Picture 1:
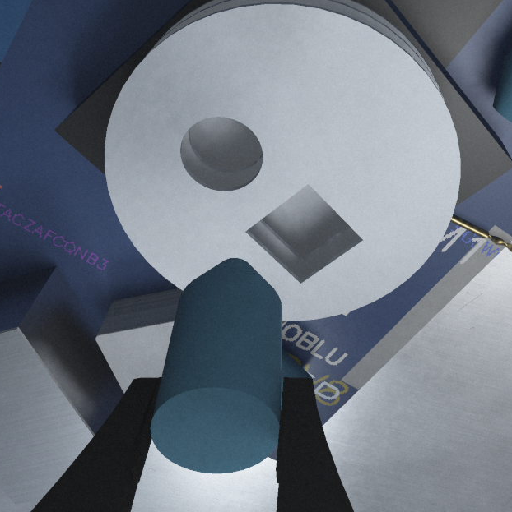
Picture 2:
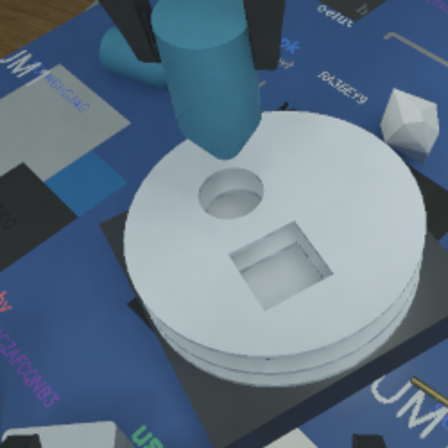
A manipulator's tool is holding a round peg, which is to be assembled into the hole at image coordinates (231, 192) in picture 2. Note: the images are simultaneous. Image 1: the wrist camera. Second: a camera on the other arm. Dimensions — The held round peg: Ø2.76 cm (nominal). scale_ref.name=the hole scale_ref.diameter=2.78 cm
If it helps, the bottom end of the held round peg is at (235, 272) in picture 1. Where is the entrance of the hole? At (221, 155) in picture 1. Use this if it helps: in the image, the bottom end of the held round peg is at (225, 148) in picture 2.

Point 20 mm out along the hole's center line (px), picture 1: (212, 182)
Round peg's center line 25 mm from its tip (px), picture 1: (227, 332)
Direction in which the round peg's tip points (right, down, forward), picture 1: [-0.05, -0.51, 0.86]
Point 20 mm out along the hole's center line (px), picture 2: (223, 160)
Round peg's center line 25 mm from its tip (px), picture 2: (216, 96)
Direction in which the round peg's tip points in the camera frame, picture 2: [0.02, 0.52, 0.85]
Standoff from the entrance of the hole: 45 mm
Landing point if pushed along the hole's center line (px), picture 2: (244, 225)
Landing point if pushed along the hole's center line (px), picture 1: (251, 196)

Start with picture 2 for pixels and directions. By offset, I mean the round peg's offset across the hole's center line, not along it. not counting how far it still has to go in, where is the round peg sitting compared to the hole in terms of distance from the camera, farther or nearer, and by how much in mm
nearer, 18 mm

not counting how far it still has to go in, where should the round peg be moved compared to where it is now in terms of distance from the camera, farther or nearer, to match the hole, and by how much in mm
farther, 18 mm

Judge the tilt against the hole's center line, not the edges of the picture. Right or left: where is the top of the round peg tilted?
right

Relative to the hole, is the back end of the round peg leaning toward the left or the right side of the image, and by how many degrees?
Toward the right side, 2 degrees

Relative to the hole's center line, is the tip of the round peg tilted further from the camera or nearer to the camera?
Further
